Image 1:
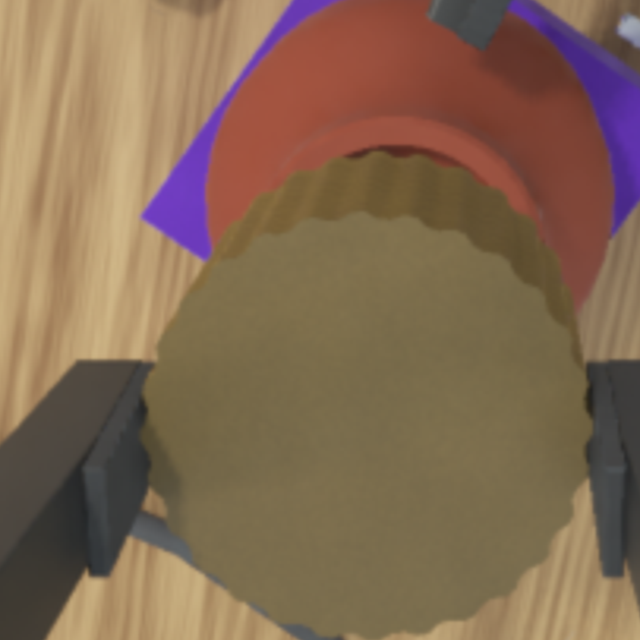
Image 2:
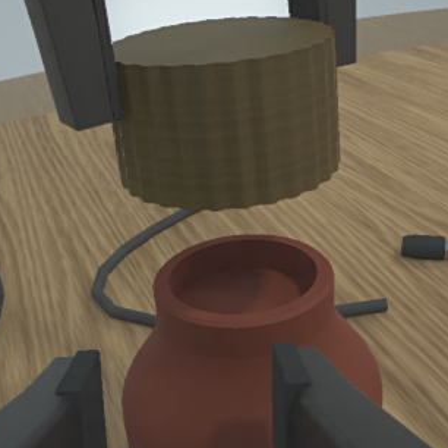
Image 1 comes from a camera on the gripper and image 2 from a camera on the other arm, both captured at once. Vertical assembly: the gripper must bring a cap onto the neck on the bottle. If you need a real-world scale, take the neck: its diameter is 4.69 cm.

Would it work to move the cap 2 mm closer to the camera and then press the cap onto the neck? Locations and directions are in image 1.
Yes. It's already straight, so go ahead.
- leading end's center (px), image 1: (384, 339)
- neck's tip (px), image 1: (397, 263)
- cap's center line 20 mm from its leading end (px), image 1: (373, 395)
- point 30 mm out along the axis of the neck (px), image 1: (384, 328)
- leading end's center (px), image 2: (229, 164)
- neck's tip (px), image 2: (242, 273)
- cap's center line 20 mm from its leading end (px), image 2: (221, 84)
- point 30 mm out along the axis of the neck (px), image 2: (233, 163)
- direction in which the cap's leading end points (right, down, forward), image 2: [0.12, 0.89, 0.45]
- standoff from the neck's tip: 29 mm
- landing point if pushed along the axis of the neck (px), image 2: (239, 270)
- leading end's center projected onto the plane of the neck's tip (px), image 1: (397, 275)
